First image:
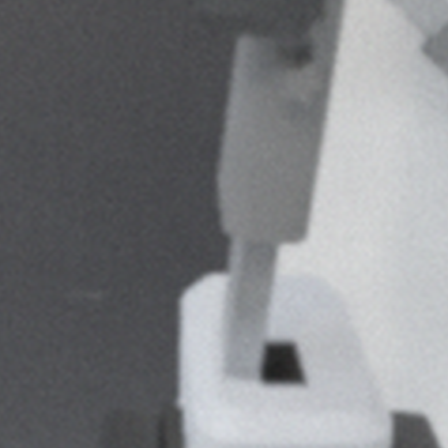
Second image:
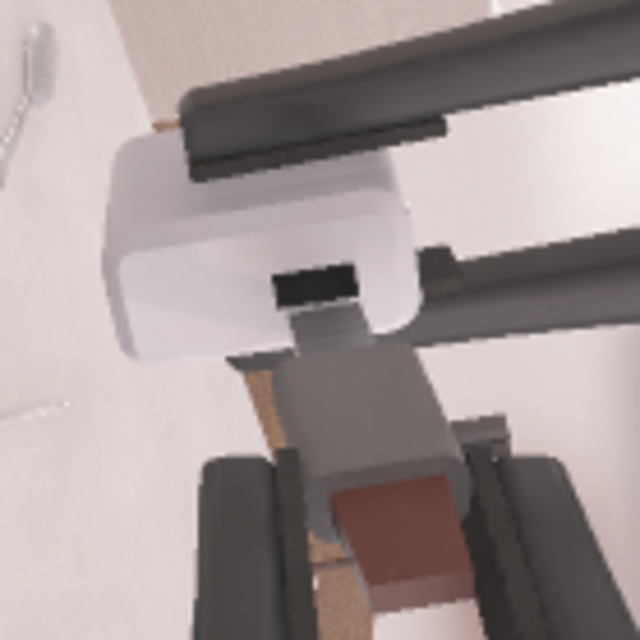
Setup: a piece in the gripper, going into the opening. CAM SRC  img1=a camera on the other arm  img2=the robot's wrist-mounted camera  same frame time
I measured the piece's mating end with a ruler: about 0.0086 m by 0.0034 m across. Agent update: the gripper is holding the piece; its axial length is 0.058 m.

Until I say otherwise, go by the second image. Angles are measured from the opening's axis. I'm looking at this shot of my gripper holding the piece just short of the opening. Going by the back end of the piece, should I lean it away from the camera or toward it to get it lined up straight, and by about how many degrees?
Away from the camera, 5°
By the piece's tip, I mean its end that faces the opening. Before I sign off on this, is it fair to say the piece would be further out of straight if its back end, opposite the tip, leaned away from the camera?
No
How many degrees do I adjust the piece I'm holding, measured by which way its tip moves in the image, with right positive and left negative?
4°
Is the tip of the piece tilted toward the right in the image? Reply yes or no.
no
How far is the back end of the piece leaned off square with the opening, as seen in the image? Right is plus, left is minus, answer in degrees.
4°
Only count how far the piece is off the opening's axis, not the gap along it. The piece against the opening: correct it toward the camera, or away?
toward the camera
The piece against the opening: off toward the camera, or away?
away
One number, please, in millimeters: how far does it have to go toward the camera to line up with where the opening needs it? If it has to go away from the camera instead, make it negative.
+4 mm
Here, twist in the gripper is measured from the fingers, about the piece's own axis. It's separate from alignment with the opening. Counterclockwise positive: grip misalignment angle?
+9°
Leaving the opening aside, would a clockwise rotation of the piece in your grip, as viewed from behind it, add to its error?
No
